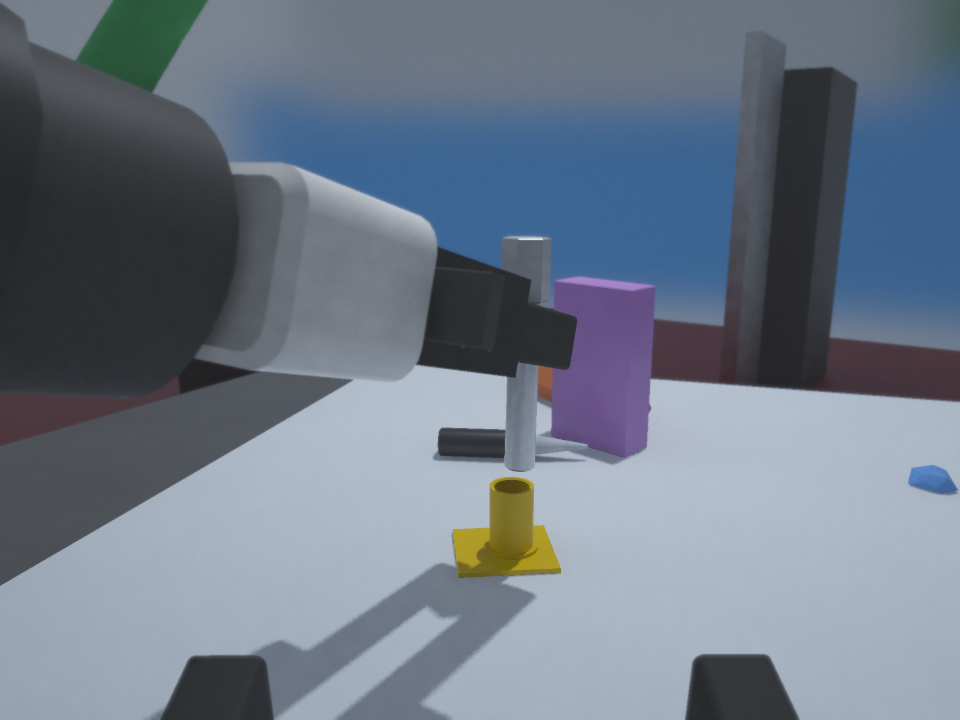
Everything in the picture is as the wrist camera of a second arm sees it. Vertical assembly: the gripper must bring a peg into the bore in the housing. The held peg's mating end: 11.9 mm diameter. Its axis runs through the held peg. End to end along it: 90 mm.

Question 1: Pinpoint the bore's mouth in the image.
(511, 485)

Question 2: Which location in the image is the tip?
(519, 467)

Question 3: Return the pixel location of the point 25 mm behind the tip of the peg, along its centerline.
(521, 406)

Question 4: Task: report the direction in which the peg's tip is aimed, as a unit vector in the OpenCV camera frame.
[-0.02, 0.98, 0.20]

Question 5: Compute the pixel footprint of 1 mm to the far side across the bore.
1.0

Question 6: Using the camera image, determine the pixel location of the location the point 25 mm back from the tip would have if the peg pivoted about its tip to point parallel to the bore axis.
(520, 406)

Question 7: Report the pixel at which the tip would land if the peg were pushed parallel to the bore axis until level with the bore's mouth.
(519, 487)

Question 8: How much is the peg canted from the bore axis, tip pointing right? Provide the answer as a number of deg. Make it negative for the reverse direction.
-1

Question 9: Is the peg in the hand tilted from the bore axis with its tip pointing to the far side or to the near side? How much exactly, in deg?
3° to the near side

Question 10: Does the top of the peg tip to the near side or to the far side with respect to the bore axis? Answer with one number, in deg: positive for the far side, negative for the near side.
3

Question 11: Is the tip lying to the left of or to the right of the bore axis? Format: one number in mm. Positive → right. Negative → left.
3.0

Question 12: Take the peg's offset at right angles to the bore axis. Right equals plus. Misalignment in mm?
3.0 mm

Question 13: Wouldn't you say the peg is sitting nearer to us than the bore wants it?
Yes

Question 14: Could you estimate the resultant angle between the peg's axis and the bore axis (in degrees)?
3
